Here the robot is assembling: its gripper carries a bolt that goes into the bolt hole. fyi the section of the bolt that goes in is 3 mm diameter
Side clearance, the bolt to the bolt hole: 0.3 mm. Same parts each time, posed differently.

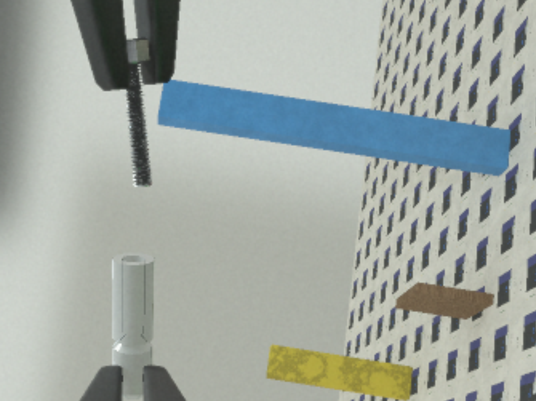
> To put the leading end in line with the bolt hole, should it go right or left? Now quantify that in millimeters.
left, 1.5 mm
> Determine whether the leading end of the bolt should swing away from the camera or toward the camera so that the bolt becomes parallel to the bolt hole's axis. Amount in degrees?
away, 2.1 degrees
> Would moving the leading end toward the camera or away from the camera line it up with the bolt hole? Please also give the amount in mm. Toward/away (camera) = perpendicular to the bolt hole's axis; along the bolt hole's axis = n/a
toward, 1.5 mm
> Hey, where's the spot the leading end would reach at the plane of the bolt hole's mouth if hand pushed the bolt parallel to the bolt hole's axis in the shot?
[142, 256]

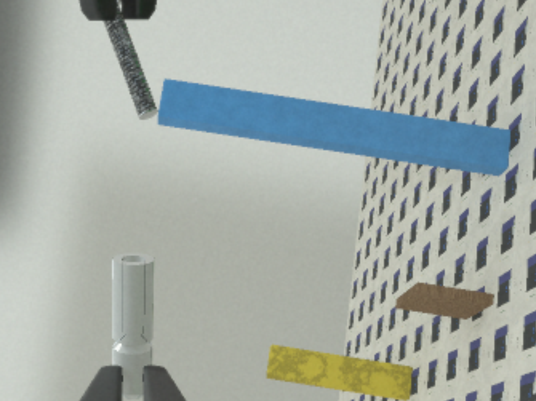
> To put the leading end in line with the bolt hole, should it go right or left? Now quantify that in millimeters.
left, 2.2 mm
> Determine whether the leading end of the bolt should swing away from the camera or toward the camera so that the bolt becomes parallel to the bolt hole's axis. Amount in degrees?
away, 27.8 degrees
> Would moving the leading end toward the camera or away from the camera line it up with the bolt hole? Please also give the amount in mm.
away, 2.8 mm
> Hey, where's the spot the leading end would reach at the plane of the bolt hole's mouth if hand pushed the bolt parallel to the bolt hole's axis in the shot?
[147, 264]

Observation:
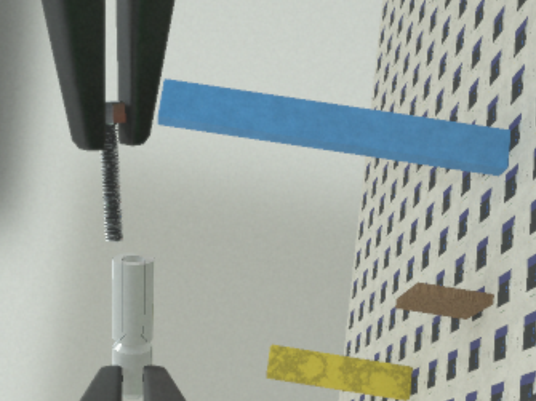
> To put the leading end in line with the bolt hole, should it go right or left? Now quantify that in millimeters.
right, 3.0 mm
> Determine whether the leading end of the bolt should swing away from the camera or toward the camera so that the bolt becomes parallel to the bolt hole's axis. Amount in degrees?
away, 3.3 degrees
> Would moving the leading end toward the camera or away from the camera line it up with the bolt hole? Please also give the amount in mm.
toward, 1.3 mm
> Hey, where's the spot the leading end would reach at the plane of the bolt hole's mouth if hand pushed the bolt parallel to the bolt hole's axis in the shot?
[114, 256]

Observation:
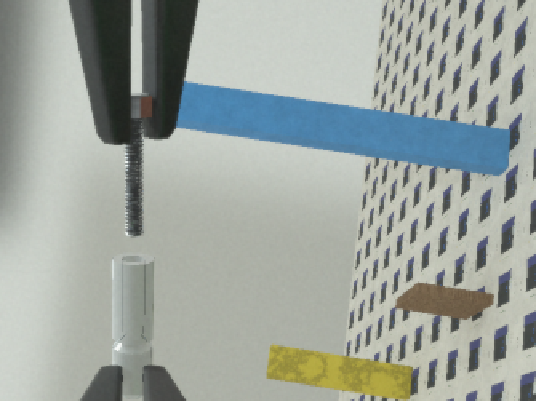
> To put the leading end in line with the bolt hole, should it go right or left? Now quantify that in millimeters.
left, 0.2 mm
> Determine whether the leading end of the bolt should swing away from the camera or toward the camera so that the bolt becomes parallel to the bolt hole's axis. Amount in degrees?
toward, 0.1 degrees
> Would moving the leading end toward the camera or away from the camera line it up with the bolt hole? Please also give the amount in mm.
toward, 0.2 mm
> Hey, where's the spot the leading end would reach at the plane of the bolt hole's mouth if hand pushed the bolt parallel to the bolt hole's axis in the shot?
[134, 258]

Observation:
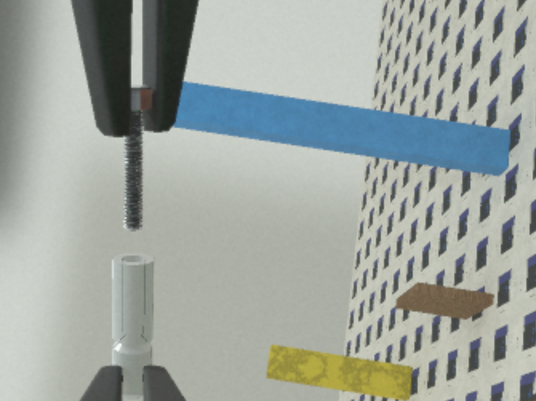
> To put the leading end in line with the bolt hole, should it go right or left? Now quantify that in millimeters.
0.0 mm
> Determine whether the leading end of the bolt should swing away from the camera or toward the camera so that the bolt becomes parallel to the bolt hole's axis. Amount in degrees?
0.0 degrees
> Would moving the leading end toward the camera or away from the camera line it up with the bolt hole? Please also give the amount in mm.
0.0 mm
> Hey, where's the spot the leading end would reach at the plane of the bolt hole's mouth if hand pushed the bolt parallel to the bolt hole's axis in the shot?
[133, 258]

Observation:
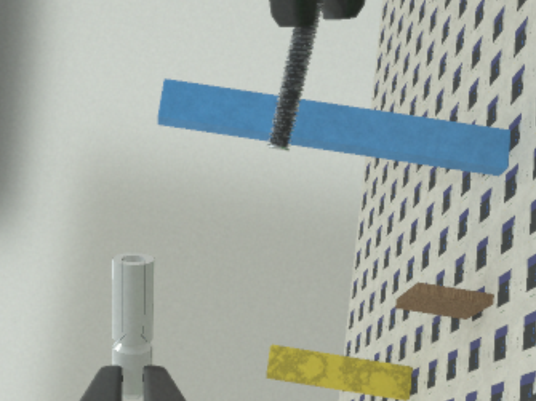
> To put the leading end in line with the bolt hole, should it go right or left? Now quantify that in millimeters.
left, 19.1 mm
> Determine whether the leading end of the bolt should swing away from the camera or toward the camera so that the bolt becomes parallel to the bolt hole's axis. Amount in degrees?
away, 9.9 degrees
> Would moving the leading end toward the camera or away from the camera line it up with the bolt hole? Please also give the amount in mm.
away, 19.1 mm
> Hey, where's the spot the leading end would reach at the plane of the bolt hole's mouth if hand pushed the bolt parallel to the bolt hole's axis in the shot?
[265, 305]

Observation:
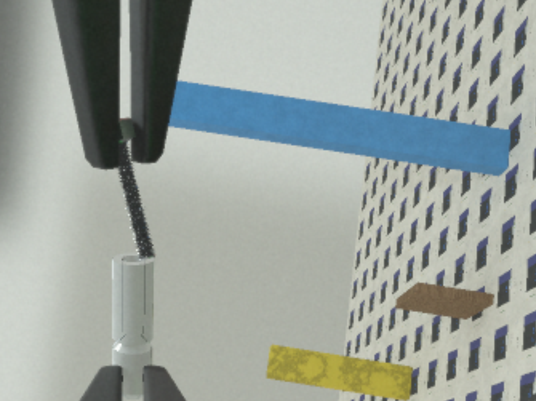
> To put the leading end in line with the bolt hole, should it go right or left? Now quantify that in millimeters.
left, 2.2 mm
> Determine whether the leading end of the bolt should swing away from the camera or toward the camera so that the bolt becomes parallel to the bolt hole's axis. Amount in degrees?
away, 11.8 degrees
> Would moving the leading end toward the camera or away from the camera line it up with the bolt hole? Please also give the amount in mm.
away, 2.7 mm
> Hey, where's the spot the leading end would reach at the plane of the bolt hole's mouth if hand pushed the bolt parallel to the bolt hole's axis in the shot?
[147, 264]

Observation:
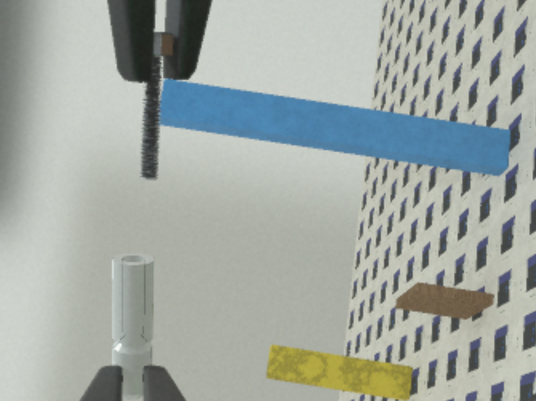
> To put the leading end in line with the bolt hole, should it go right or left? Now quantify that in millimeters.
left, 2.3 mm
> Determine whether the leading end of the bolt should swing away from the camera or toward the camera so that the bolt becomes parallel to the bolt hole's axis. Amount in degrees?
away, 1.8 degrees
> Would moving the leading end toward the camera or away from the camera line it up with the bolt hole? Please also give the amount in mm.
toward, 2.7 mm
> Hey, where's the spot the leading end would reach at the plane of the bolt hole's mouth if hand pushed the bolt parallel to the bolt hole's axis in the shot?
[147, 254]
